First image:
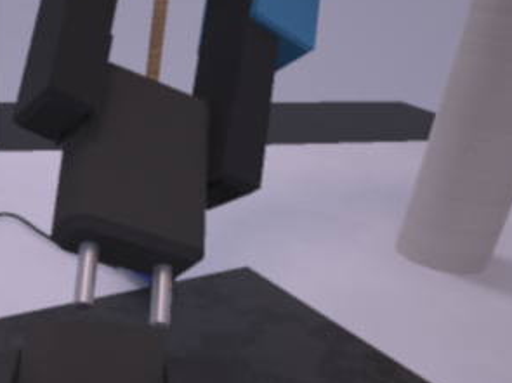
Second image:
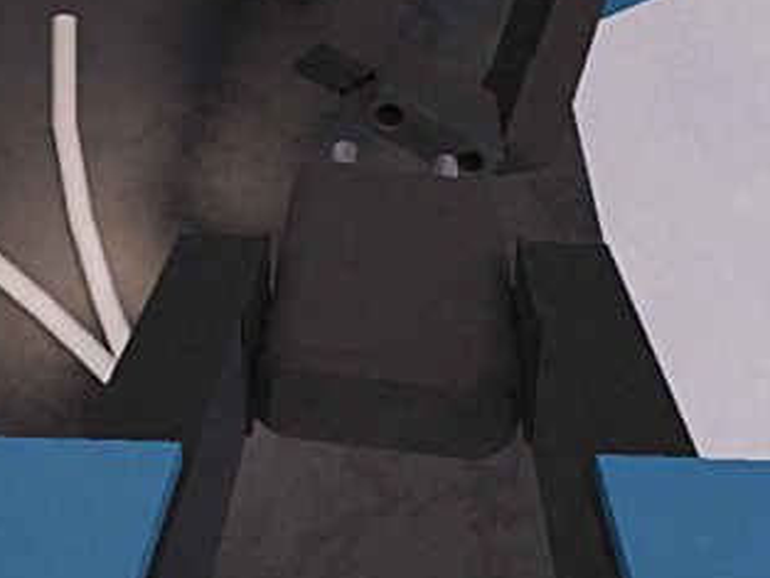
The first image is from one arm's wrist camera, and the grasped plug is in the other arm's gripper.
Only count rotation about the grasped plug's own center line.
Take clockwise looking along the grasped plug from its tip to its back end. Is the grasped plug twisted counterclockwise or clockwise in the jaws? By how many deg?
counterclockwise, 7.4°
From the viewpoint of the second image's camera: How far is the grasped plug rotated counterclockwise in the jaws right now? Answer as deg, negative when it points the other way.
-7.4
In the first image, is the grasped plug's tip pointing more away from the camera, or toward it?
toward
